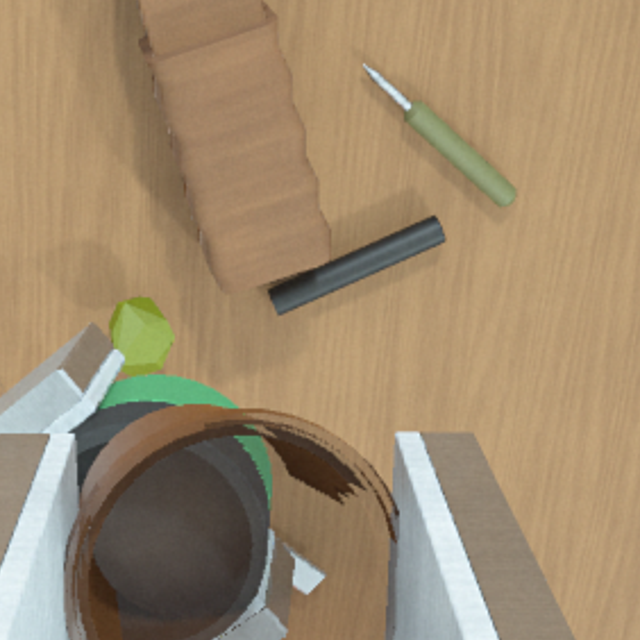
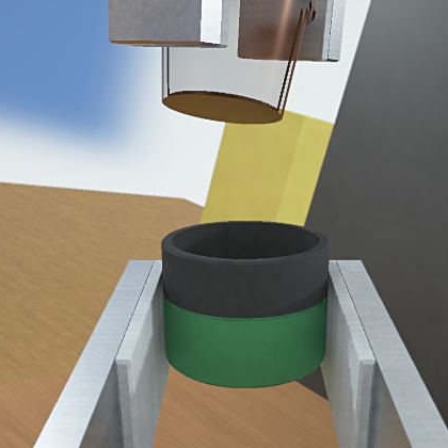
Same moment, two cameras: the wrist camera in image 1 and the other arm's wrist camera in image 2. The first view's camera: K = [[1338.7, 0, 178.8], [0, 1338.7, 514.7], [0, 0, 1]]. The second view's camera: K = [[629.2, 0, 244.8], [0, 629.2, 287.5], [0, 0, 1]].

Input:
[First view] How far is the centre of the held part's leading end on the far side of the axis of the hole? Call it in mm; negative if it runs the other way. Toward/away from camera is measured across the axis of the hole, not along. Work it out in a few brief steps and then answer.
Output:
The first view: leading end at (191, 516), hole at (140, 544)
The second view: leading end at (222, 110), hole at (245, 238)
Let g be the gap along the axis, d the offset away from the first view's camera, and s the offset to the right in the first view
s ≈ 4.8 mm
In the first view it looks -4.5 mm out along the axis: 0.39 g + 0.92 d - 0.03 s = -4.5
In the second view it looks 25.8 mm out along the axis: 0.97 g - 0.2 d + 0.14 s = 25.8
Solving: g = 22.9 mm, d = -14.5 mm
Final answer: -14.5
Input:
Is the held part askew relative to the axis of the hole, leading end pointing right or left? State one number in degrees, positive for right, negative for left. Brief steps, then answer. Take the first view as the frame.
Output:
Leading end at (191, 516)
20 mm back along its center line: (233, 577)
If it were straight, that would be at (174, 592)
The difference has a component of 53.4 px right
At about 10.74 px/mm, that's 53.4 / 10.74 = 5.0 mm
Its tail end leans asin(5.0 / 20) = 14° that way, so its leading end points left
Final answer: -14
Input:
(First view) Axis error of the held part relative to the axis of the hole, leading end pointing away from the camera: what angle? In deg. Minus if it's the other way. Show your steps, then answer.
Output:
Leading end at (191, 516)
20 mm back along its center line: (233, 577)
If it were straight, that would be at (174, 592)
The difference has a component of 26.6 px toward the camera
At about 9.83 px/mm, that's 26.6 / 9.83 = 2.7 mm
Its tail end leans asin(2.7 / 20) = 8° that way, so its leading end points away from the camera
Final answer: 8
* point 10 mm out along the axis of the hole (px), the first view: (131, 576)
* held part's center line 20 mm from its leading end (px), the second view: (234, 9)
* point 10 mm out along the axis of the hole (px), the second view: (245, 186)
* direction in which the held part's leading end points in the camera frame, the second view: [-0.12, 0.99, 0.07]
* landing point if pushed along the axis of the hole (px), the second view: (223, 221)
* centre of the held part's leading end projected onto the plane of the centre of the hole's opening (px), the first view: (206, 450)
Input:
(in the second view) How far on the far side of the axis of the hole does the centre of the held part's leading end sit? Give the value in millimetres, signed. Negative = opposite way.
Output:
14.7
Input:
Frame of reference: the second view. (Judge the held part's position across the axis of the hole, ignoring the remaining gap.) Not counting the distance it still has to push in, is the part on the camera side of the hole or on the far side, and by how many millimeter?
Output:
On the far side, 14.7 mm.
